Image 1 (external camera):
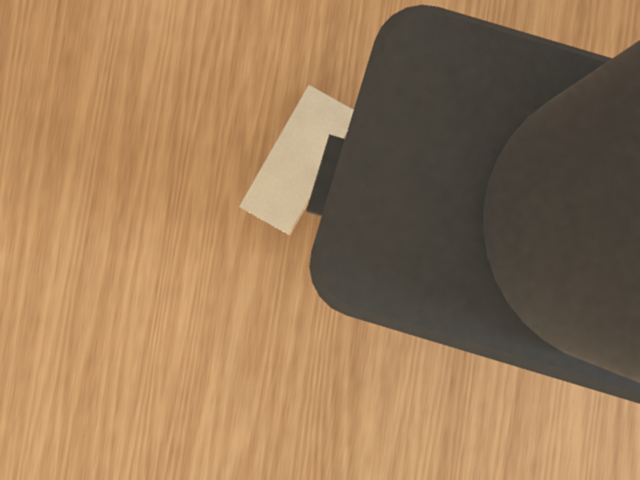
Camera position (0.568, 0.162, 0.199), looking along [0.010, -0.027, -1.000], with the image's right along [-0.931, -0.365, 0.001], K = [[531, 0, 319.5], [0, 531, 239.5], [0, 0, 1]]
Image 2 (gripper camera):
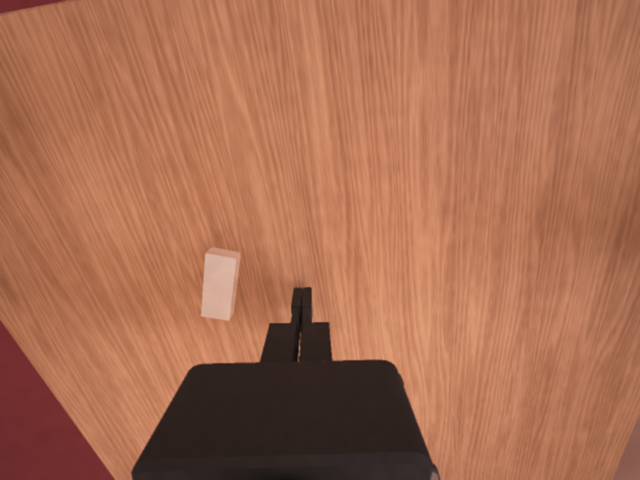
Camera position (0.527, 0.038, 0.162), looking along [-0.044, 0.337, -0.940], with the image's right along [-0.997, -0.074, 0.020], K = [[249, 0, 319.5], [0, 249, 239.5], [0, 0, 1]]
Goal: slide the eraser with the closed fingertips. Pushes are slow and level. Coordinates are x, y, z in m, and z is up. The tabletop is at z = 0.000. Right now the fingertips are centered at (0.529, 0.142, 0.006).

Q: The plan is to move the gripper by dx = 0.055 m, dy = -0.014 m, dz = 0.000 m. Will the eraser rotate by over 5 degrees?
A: Yes.
